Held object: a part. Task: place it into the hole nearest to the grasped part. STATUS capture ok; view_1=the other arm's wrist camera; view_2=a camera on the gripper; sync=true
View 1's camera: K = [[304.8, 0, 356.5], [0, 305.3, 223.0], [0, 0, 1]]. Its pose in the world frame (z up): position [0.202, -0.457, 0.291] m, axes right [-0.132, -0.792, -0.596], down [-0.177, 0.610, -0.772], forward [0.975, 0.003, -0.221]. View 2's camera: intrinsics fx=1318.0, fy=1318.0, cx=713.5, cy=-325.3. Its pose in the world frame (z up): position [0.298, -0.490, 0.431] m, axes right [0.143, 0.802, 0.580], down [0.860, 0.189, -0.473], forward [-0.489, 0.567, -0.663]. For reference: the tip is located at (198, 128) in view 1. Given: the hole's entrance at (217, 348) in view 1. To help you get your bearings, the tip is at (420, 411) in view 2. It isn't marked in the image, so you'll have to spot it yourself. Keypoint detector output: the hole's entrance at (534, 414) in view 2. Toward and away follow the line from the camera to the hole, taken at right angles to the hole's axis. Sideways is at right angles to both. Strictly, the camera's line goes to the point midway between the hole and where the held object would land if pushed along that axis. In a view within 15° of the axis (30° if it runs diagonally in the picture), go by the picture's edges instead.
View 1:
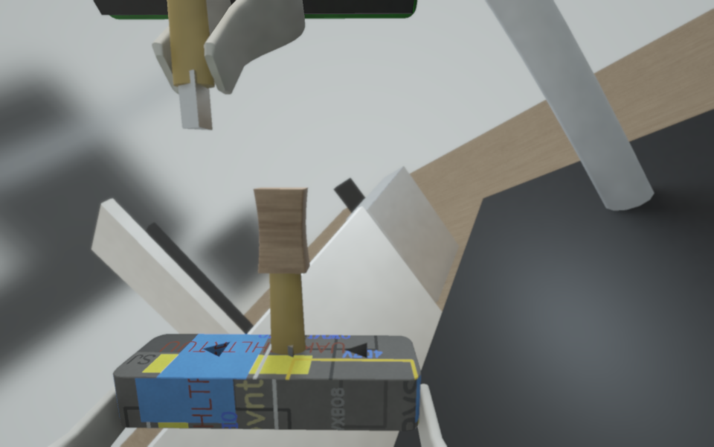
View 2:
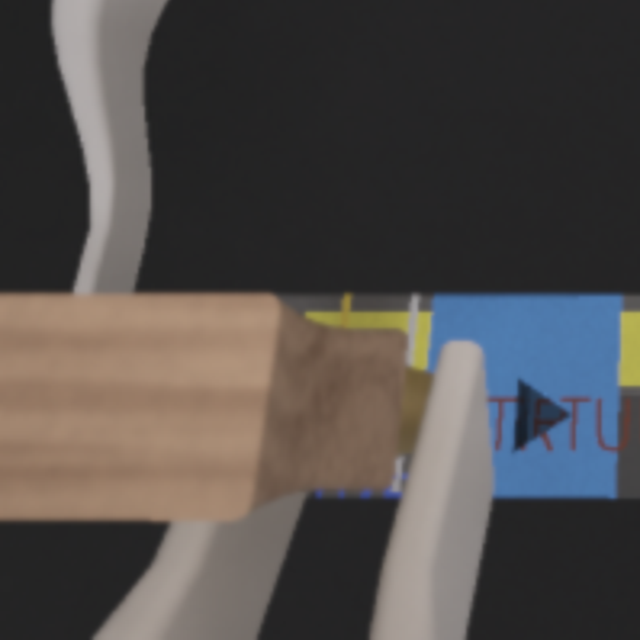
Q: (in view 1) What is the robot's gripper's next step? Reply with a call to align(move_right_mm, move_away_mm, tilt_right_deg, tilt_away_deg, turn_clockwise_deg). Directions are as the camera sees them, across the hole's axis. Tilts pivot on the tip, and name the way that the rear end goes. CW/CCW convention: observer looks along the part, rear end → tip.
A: align(0.0, 0.1, 0, 0, 0)
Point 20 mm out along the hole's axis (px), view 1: (212, 288)
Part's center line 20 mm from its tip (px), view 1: (191, 50)
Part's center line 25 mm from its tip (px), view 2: (336, 408)
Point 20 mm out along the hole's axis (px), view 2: (509, 414)
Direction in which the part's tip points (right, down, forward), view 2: [0.02, 0.49, 0.87]
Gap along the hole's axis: 6.66 cm
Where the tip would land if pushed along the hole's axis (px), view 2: (534, 413)
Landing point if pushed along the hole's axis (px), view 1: (217, 348)
